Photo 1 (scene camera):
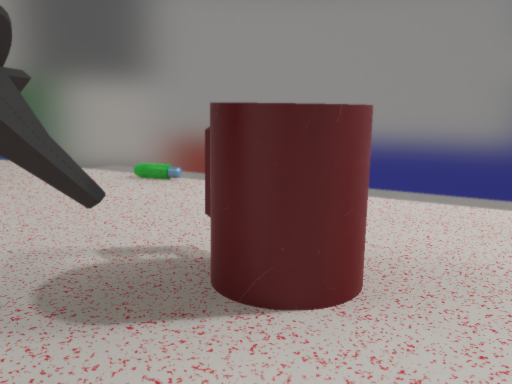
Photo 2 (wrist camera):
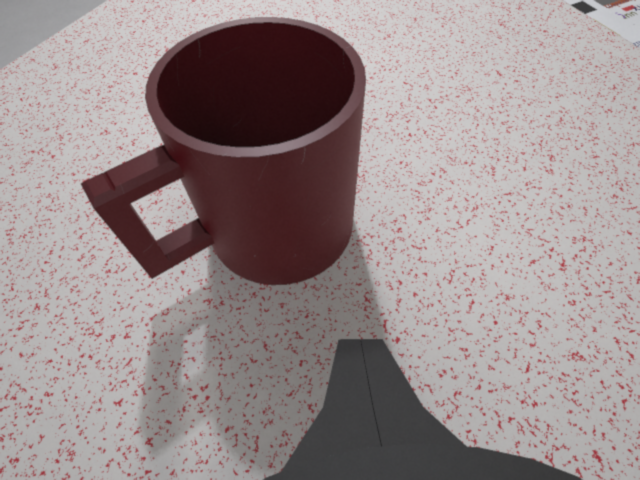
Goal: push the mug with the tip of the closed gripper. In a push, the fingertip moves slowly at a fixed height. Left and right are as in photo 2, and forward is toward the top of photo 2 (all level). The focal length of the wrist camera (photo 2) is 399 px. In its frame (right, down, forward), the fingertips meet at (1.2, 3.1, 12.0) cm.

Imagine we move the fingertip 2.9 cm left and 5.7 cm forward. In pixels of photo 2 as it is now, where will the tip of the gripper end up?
(274, 196)

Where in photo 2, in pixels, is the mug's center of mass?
(260, 179)

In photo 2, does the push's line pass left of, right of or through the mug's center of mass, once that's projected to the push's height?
Through it

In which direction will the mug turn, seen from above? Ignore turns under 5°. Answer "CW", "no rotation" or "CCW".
no rotation

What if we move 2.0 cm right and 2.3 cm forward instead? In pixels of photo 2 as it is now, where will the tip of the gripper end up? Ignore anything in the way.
(417, 276)
